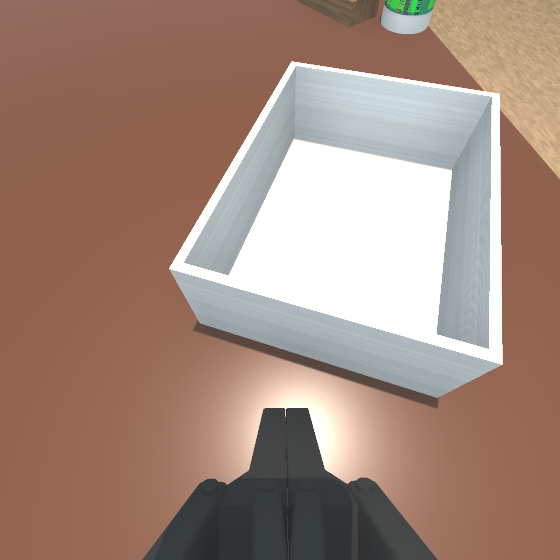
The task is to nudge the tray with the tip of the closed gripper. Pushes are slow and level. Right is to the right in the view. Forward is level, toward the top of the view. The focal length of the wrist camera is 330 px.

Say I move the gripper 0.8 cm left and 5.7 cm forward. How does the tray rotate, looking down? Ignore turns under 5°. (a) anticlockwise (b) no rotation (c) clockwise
c

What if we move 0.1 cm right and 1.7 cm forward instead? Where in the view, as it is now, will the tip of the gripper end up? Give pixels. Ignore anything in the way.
[286, 390]
